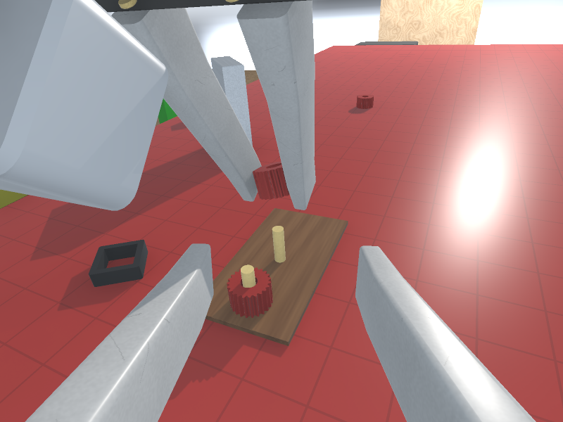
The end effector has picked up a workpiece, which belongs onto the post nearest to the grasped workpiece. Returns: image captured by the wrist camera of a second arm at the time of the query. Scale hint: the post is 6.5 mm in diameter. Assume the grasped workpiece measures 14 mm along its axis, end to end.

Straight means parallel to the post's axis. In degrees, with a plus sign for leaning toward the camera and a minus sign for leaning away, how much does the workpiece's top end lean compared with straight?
-15°
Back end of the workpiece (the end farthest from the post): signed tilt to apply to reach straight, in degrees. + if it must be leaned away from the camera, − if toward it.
-15°
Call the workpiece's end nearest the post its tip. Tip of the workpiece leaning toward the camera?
Yes
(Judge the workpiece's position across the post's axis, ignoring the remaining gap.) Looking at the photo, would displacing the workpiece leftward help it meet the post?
Yes
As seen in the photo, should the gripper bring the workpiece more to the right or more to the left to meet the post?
It should bring it more to the left.
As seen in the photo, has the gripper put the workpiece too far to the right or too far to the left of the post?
It has put it too far to the right.
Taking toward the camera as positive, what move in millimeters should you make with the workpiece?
-9.5 mm
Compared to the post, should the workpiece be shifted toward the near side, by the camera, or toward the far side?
Toward the far side, 9.5 mm.
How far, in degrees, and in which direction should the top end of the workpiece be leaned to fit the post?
10° to the right
